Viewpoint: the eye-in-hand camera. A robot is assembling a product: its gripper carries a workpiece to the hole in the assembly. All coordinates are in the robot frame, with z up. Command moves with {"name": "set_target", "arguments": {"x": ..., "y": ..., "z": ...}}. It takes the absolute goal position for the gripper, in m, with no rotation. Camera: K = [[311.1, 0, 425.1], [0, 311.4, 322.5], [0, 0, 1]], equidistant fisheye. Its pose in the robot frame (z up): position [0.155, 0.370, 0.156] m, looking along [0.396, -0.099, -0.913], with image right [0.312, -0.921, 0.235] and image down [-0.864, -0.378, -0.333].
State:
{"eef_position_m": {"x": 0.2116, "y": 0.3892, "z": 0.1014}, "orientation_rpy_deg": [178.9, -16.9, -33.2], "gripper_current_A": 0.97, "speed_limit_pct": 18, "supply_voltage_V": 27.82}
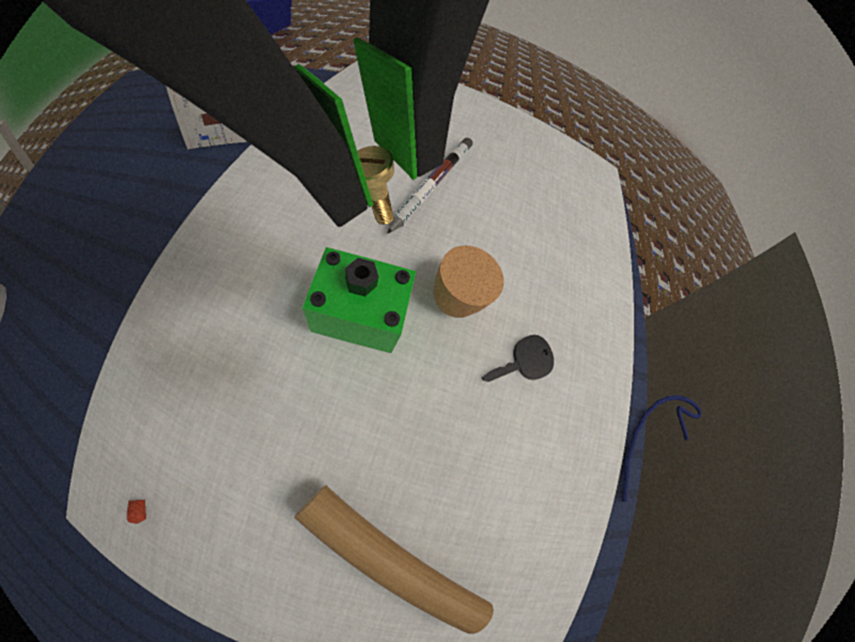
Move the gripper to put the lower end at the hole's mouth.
{"name": "set_target", "arguments": {"x": 0.2086, "y": 0.3934, "z": 0.0666}}

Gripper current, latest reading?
0.97 A
